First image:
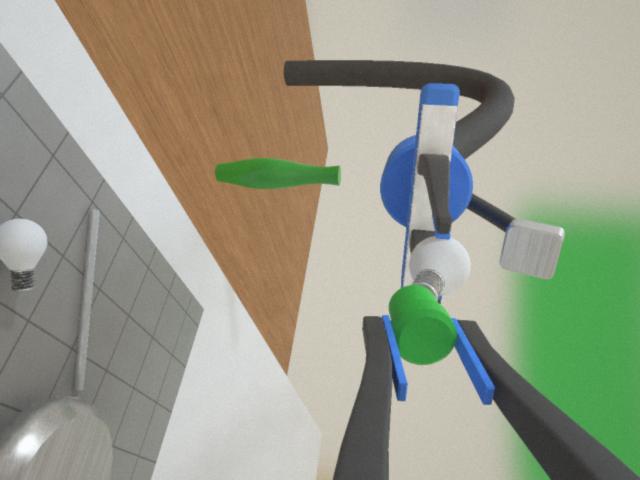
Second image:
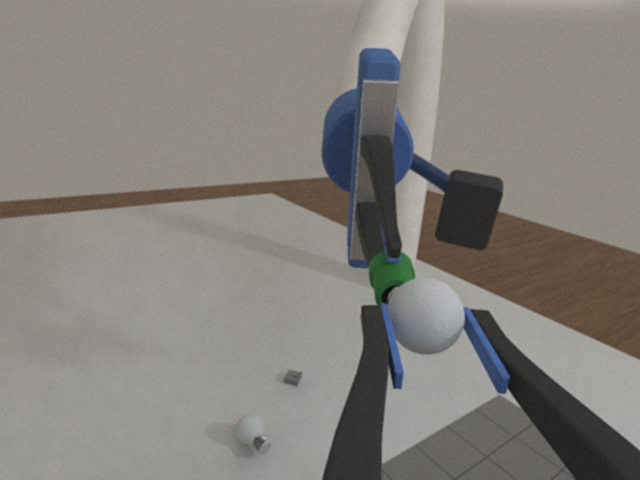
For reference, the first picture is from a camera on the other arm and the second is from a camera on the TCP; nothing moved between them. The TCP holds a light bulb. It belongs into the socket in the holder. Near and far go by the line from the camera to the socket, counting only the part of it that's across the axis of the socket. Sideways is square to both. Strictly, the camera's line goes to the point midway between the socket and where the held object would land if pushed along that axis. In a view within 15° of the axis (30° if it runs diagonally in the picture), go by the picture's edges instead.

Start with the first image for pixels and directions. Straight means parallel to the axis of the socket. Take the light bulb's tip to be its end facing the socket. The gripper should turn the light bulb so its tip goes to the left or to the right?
So the tip goes to the right.
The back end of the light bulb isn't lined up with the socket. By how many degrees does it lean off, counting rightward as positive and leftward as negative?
+27°
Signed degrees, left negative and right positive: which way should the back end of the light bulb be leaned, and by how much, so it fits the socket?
-27°
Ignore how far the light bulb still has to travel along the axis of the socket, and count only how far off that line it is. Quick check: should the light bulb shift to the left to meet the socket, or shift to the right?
It should shift to the left.
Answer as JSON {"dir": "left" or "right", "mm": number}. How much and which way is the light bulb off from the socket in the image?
{"dir": "right", "mm": 4.9}
